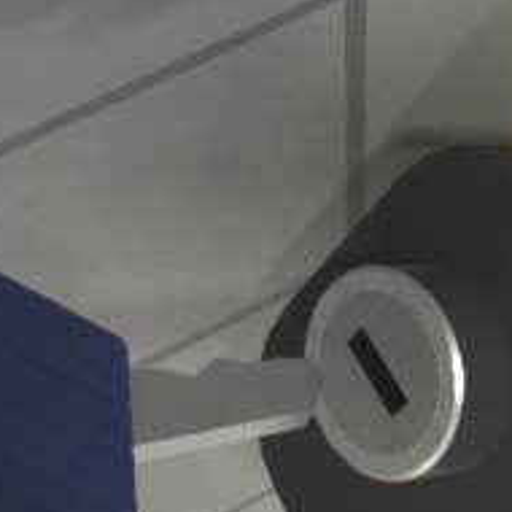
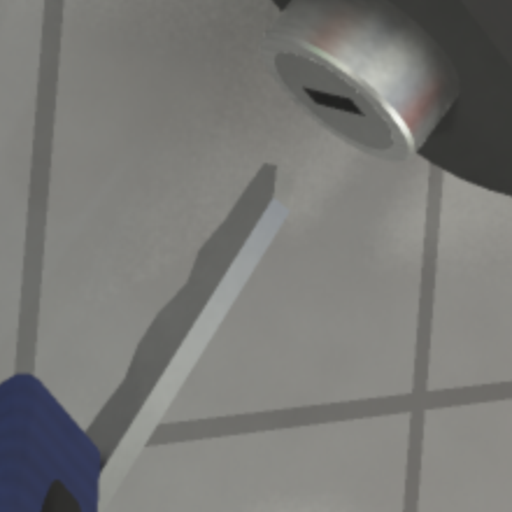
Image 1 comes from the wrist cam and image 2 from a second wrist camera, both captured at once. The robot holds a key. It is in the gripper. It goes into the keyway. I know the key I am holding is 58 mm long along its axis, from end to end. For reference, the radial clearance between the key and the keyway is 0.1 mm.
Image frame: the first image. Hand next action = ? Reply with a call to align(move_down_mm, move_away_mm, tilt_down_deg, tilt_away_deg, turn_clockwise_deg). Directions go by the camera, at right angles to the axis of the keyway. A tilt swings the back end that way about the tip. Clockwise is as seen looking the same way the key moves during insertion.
align(0.0, 0.0, -4, -4, 6)
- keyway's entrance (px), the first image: (377, 371)
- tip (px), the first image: (311, 376)
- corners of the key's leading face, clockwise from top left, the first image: (309, 357), (324, 378), (313, 396), (298, 375)
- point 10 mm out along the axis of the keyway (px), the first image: (297, 378)
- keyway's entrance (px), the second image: (333, 100)
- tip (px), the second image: (278, 170)
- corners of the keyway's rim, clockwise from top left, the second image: (301, 86), (351, 98), (365, 115), (315, 103)
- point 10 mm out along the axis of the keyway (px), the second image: (267, 185)
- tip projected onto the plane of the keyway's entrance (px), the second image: (332, 100)
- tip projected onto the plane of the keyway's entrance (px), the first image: (377, 371)
